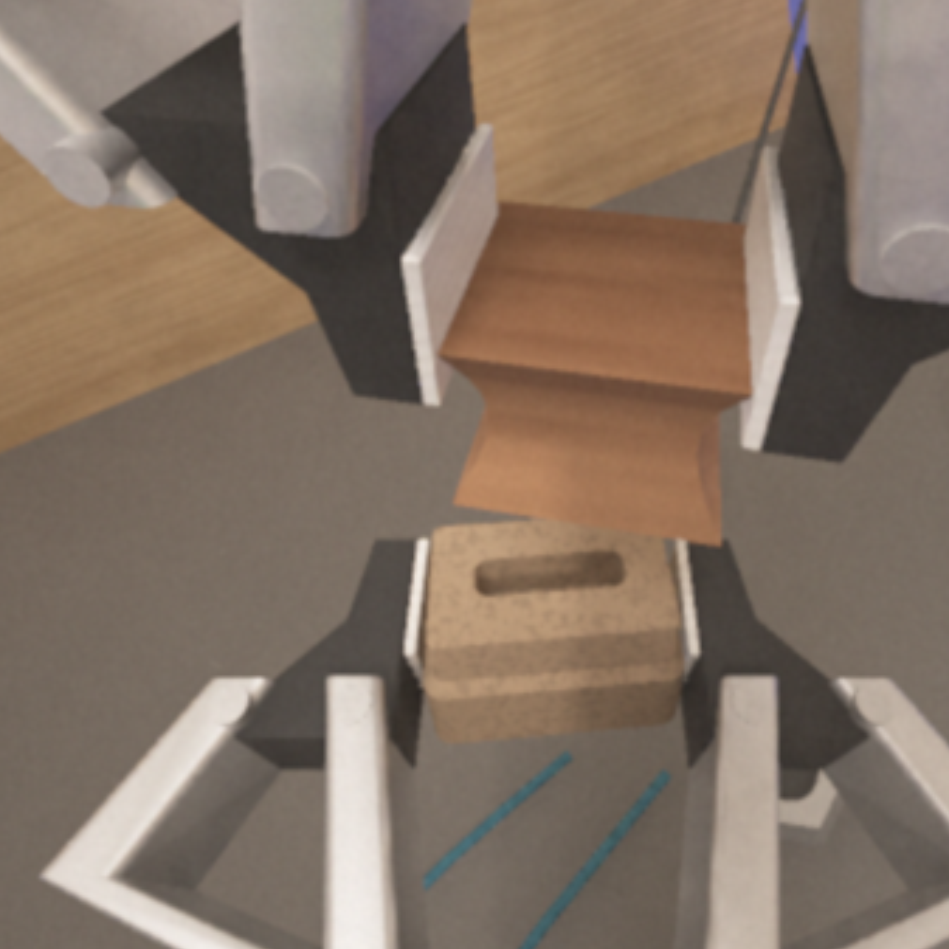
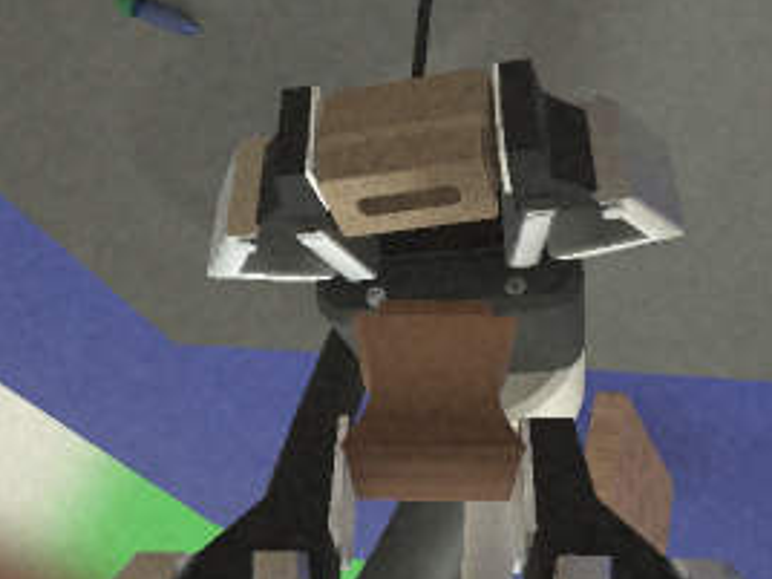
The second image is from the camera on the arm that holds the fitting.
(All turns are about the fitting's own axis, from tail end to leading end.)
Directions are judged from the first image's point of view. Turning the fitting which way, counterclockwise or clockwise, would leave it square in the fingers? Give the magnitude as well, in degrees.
0.0°

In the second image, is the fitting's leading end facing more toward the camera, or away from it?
Away

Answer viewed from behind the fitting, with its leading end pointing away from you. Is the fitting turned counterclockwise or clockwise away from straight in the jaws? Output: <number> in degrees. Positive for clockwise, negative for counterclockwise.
0.0
